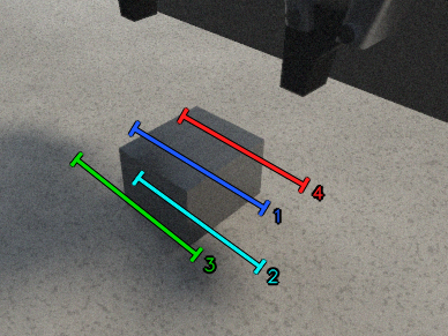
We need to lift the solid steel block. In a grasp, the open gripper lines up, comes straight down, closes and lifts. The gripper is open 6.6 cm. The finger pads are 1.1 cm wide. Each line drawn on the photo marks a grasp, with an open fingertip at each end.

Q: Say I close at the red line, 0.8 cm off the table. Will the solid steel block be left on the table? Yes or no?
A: Yes
